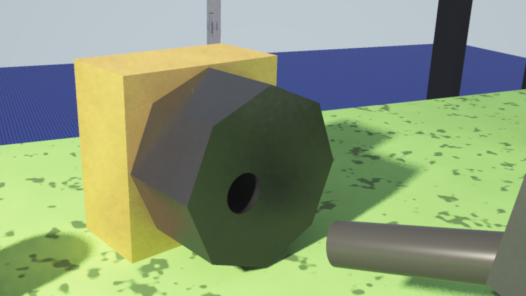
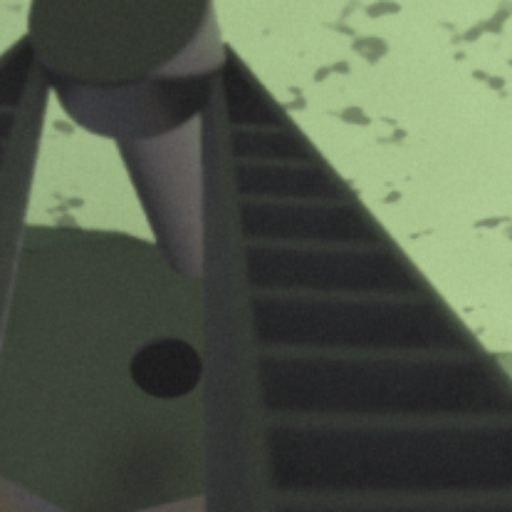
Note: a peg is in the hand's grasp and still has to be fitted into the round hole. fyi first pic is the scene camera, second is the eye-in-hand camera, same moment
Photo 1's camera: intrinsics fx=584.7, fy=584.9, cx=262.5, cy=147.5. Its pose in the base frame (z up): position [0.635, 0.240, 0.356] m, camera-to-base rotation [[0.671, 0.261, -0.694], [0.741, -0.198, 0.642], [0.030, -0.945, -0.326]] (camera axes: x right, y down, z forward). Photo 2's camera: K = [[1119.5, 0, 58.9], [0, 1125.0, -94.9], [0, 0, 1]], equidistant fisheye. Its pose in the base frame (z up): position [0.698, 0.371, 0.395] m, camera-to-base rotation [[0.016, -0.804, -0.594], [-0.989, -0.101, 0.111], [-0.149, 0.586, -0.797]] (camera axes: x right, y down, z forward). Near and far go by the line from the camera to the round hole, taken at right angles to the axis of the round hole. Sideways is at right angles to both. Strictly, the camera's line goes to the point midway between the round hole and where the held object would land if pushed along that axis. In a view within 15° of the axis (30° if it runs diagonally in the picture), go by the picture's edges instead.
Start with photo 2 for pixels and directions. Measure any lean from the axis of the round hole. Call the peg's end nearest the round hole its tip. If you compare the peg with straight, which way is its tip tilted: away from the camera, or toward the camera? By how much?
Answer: Away from the camera, 14 degrees
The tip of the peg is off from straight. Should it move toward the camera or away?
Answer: toward
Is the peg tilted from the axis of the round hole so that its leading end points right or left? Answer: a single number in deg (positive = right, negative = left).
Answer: 12
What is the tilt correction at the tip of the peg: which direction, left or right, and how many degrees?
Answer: Left, 12°
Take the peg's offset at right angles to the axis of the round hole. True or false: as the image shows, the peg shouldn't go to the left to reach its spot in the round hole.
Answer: False
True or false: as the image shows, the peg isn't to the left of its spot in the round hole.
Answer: True
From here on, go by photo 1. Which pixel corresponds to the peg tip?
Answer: (337, 243)
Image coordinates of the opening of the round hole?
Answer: (244, 193)
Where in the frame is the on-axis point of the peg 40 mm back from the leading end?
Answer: (476, 256)
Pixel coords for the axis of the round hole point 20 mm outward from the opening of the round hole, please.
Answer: (283, 212)
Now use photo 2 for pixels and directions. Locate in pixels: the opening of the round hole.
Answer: (166, 367)
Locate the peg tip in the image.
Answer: (197, 240)
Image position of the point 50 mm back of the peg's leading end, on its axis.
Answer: (148, 95)
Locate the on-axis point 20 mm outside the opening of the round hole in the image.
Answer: (175, 316)
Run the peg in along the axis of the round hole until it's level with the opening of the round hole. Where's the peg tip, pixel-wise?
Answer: (174, 366)
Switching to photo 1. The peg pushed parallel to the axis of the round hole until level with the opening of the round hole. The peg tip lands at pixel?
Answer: (240, 195)
